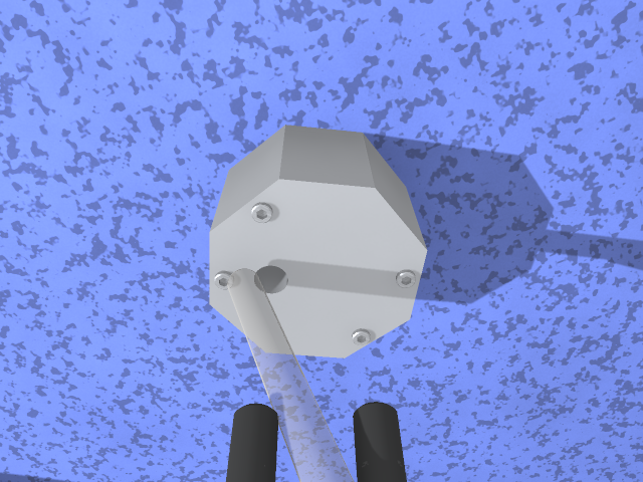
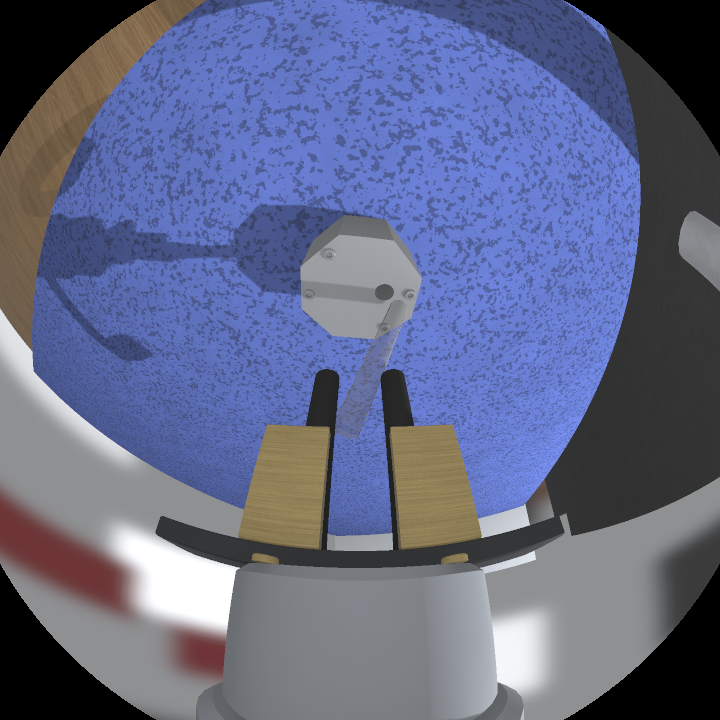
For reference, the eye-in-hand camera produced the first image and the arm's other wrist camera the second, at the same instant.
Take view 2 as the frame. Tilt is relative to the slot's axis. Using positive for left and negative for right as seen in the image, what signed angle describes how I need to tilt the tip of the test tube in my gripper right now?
19°
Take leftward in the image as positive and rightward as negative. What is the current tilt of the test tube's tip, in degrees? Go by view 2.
-19°
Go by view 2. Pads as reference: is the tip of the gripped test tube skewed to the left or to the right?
right
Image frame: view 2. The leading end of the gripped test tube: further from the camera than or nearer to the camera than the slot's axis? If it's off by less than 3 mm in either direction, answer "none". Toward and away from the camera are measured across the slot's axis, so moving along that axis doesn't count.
further
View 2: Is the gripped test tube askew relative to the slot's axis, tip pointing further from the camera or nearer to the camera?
further
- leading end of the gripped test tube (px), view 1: [242, 280]
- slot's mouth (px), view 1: [271, 279]
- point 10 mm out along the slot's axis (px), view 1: [269, 298]
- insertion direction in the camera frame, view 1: [-0.02, -0.52, 0.85]
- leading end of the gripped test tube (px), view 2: [399, 306]
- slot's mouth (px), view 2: [384, 292]
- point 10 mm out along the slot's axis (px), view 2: [385, 301]
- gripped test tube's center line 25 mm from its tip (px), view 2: [388, 332]
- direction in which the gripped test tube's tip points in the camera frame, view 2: [0.33, -0.67, 0.67]
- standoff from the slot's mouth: 7.3 mm
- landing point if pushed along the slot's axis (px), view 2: [397, 299]
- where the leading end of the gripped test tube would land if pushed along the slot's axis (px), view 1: [244, 267]
